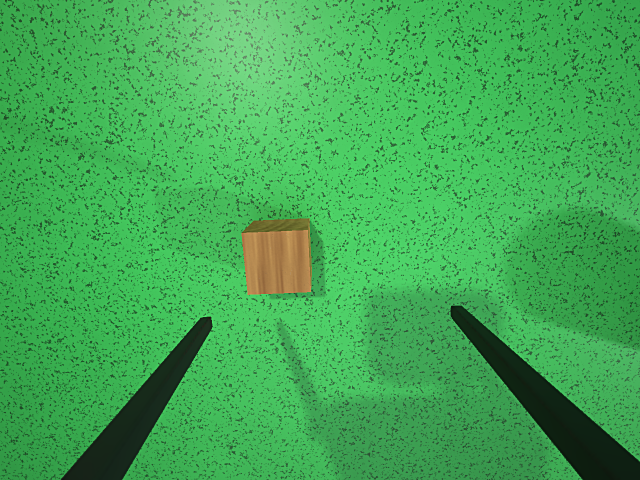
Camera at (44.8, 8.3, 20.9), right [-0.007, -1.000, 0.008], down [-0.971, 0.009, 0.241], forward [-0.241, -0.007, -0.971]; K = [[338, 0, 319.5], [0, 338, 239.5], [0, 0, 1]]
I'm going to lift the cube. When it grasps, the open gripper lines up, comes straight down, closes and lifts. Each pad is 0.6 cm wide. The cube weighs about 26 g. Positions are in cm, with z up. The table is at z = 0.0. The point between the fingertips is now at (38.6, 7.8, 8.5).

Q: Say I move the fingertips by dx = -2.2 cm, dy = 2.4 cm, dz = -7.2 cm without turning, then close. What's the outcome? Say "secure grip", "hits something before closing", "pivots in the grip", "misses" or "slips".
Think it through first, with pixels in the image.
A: Open fingertips: (211, 299) and (364, 292)
Their height above the table: 1.3 cm
Way in: clear.
Between the pads: nothing. They close 0.8 cm to the side of it.
Answer: misses
